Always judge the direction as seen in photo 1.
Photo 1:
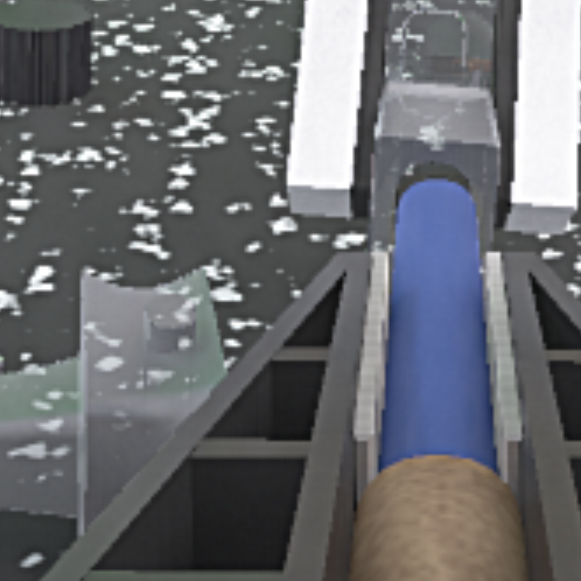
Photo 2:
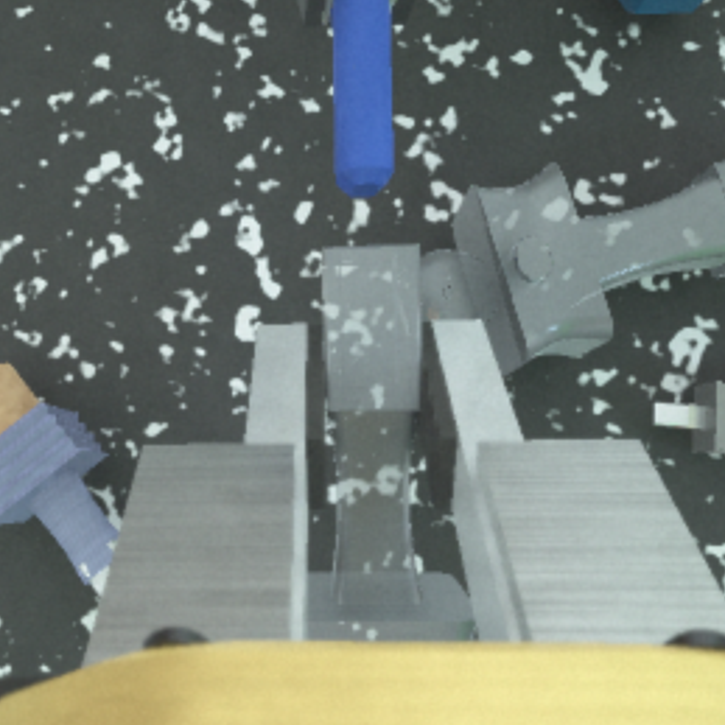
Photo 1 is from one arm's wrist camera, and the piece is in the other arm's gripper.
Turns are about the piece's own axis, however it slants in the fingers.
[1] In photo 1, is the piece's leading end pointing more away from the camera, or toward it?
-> Toward
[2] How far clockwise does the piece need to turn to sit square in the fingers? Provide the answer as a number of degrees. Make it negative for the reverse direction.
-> 0
